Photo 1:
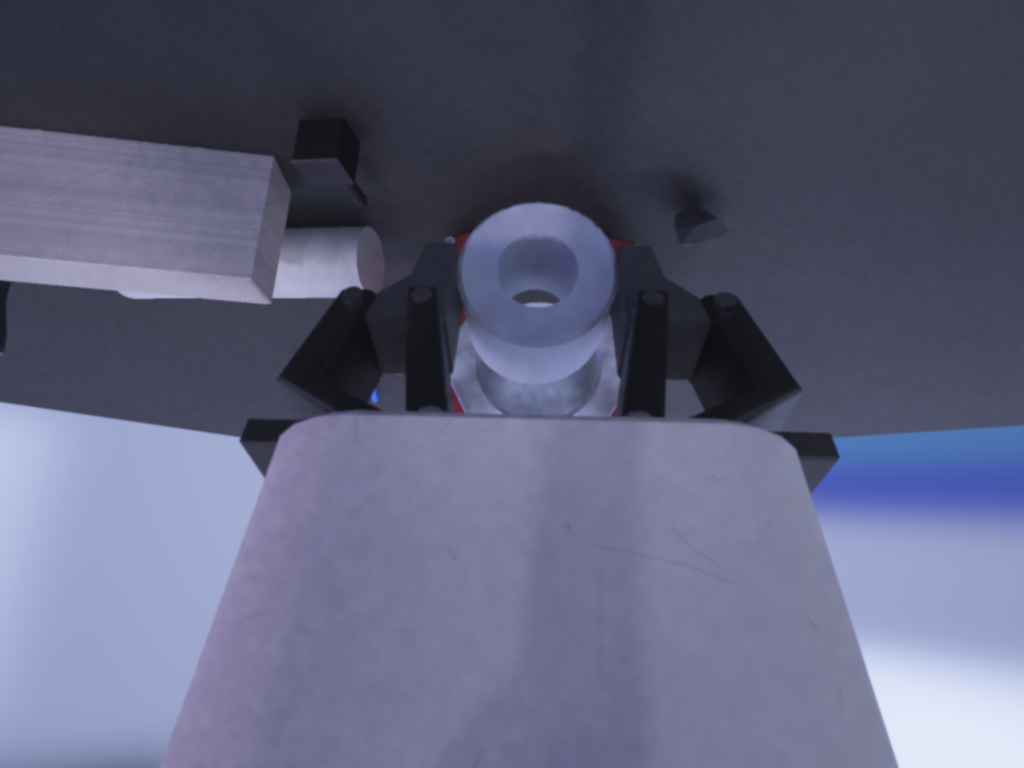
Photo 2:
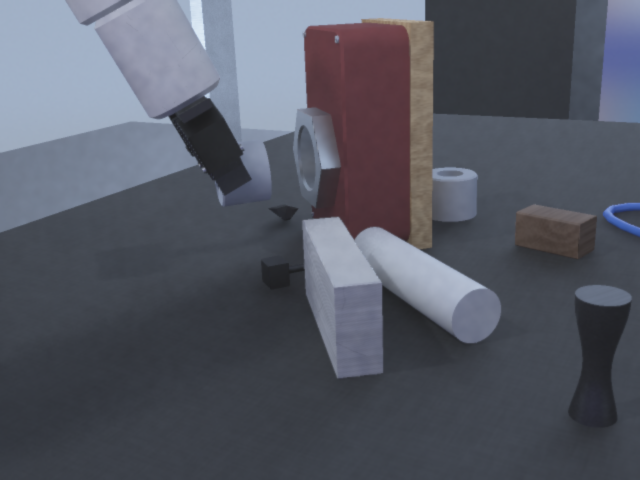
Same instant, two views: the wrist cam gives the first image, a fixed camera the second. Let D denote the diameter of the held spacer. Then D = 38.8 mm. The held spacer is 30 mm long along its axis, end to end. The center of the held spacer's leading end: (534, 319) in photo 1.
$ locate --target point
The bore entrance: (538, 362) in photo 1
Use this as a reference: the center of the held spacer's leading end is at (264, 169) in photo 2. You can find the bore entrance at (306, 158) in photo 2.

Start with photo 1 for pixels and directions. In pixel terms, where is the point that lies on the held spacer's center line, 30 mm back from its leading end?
(537, 270)
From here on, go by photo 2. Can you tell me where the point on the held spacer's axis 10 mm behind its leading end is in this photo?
(249, 171)
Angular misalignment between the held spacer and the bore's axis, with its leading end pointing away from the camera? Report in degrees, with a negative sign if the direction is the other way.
-1
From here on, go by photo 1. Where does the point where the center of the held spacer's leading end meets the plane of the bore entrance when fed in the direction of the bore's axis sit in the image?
(534, 349)
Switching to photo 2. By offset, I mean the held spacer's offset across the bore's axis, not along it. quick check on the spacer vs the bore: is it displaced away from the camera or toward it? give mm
toward the camera, 0.6 mm
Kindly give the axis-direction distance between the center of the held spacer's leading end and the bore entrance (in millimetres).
28.3 mm
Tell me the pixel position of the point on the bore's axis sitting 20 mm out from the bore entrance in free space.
(276, 161)
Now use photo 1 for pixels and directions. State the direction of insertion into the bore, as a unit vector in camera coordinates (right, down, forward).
[0.03, 0.25, 0.97]
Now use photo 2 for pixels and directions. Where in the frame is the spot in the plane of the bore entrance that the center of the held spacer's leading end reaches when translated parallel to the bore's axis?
(307, 165)
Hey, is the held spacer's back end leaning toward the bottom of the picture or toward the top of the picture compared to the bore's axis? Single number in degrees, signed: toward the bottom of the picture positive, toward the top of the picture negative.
2
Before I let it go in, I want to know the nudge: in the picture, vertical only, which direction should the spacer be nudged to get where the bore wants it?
Up
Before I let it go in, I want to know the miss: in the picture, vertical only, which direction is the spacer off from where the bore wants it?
Down
